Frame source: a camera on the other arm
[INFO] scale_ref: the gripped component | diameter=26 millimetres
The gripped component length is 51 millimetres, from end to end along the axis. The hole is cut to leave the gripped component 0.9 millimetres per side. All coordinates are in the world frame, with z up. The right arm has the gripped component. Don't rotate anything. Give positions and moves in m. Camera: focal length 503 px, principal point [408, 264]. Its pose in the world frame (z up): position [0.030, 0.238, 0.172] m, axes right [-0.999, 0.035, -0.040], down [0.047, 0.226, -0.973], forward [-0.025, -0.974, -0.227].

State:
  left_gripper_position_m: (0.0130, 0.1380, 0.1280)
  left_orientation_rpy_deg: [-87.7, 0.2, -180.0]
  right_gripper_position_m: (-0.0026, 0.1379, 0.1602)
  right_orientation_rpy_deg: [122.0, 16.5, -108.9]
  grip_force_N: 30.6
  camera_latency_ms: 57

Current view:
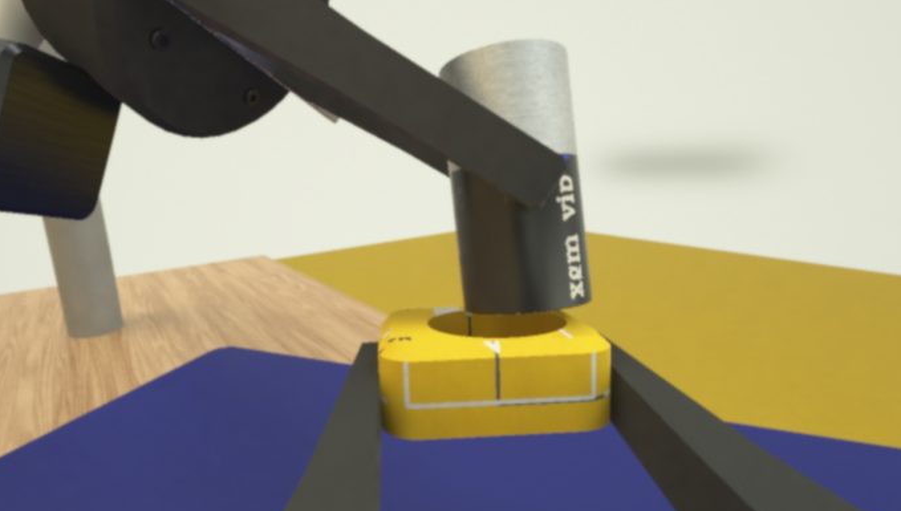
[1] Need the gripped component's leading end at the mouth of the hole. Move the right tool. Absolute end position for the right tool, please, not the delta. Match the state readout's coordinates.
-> (0.0046, 0.1409, 0.1581)
